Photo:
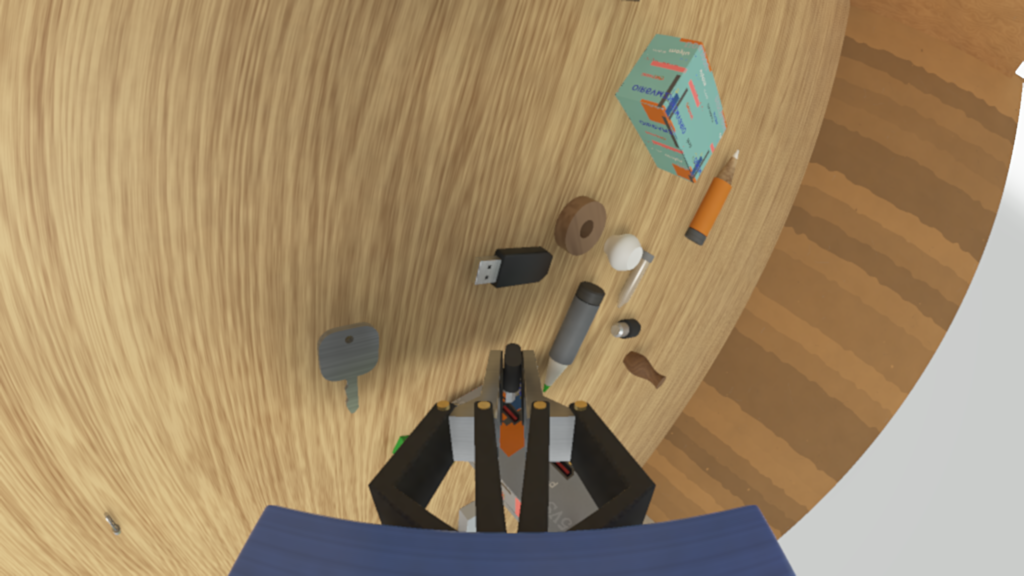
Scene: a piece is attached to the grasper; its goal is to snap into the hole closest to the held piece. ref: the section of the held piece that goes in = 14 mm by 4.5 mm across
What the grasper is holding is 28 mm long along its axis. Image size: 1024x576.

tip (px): (510, 392)
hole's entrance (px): (510, 411)
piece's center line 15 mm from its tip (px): (511, 372)
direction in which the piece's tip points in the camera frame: [-0.05, 0.81, 0.59]
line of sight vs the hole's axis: 33°
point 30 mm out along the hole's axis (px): (509, 379)
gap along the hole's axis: 23 mm
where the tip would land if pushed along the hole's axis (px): (510, 416)
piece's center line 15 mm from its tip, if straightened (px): (510, 373)

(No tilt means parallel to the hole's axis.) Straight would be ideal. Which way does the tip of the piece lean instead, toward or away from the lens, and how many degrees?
Toward the lens, 3°

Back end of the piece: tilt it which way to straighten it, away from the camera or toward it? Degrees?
Toward the camera, 3°

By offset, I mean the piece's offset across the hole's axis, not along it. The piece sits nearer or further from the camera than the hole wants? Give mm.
Nearer, 3 mm.

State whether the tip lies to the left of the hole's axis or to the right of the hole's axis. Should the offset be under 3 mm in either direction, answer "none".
none

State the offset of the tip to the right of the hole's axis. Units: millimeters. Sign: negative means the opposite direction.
0

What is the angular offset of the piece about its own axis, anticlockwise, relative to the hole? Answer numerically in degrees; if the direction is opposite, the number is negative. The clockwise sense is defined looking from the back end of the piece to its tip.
-38

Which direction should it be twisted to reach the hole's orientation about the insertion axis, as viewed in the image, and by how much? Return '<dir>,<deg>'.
counterclockwise,38

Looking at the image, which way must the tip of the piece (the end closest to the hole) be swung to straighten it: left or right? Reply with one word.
right

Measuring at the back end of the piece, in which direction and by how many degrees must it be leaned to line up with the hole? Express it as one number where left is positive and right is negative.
+3°
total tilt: 4°
